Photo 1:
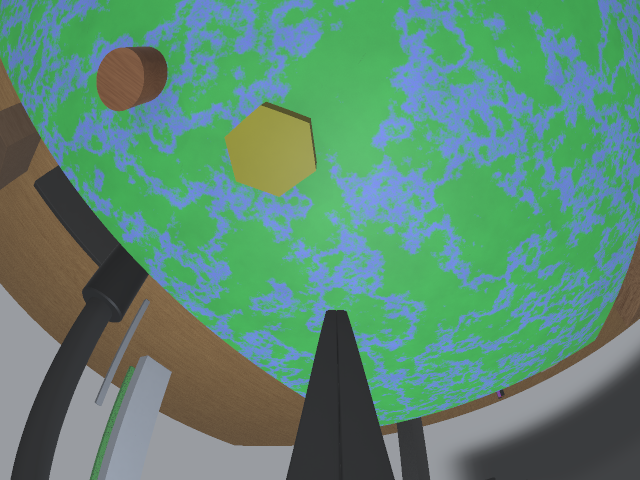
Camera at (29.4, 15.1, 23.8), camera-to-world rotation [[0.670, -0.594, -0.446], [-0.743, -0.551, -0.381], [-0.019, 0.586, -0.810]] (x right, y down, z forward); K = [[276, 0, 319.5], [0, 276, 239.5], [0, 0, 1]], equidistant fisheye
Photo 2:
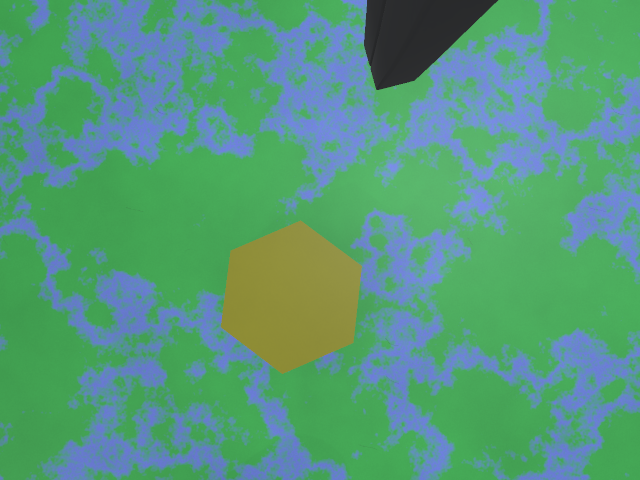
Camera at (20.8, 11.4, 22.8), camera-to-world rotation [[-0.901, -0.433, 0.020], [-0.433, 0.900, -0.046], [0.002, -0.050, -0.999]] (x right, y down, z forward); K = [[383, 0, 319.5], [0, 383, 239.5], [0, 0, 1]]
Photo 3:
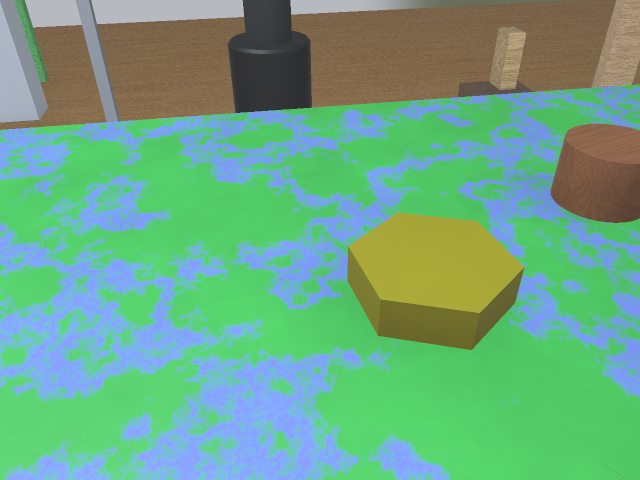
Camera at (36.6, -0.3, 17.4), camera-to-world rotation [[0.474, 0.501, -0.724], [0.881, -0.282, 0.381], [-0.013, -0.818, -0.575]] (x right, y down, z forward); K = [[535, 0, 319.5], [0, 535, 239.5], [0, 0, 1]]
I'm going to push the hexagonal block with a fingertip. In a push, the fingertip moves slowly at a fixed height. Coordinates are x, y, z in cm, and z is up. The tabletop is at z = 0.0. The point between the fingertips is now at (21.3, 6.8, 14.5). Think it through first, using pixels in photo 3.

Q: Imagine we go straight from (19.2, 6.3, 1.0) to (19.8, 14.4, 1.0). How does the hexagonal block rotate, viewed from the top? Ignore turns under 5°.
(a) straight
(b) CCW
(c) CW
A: Center of mass: (431, 274)
Path: (272, 300) to (422, 255)
Looking along the push, its line passes 1.5 cm left of the center of mass.
Pushing on the left turns it clockwise.
Answer: c
